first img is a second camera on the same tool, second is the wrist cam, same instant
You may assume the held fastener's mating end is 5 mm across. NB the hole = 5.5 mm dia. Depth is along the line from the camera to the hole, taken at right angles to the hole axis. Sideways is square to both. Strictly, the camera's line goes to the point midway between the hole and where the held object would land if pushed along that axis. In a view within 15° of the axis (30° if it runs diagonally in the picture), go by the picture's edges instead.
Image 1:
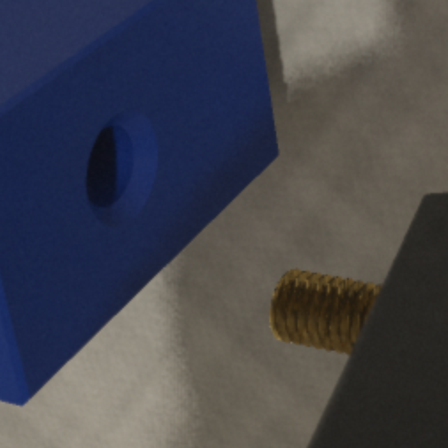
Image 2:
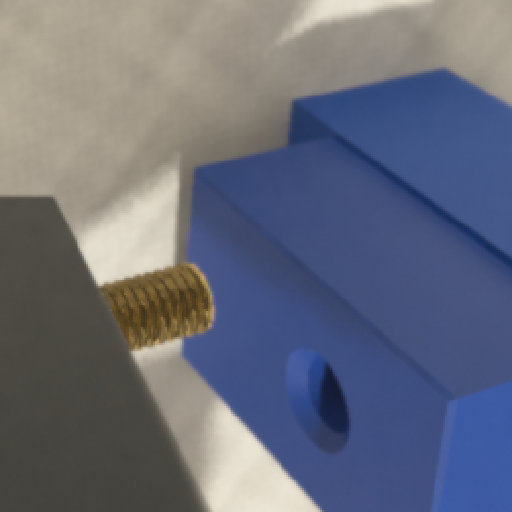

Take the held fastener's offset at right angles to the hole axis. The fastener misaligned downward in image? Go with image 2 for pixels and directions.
No

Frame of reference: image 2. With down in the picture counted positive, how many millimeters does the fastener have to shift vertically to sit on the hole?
9.1 mm

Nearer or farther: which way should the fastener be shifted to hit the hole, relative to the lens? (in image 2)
Farther

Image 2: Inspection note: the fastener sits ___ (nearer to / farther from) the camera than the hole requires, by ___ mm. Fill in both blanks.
Nearer to, 5.4 mm
